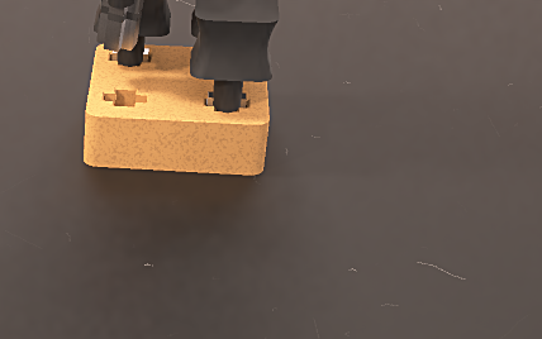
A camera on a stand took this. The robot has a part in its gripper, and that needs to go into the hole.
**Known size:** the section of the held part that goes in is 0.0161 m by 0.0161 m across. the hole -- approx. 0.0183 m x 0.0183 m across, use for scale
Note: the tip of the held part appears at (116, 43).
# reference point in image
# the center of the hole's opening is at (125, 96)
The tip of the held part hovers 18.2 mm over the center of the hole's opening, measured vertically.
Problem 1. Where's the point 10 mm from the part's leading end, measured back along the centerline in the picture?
(119, 22)
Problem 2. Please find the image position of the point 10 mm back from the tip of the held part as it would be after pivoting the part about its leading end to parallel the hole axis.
(117, 21)
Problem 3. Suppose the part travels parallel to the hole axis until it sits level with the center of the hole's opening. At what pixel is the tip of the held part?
(114, 83)
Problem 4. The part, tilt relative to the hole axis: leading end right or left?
left
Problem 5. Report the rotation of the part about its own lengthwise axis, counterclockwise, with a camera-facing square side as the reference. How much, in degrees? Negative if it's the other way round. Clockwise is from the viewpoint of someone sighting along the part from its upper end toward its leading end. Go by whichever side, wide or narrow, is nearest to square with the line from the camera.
-15
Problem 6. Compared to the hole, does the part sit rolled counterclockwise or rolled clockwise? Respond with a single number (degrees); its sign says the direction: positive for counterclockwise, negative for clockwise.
-16
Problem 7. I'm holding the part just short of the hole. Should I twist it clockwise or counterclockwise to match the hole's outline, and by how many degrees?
Counterclockwise, 16 degrees.
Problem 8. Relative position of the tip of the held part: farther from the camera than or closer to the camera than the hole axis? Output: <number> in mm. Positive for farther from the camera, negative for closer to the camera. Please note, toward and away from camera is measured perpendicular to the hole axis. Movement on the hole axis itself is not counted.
14.4
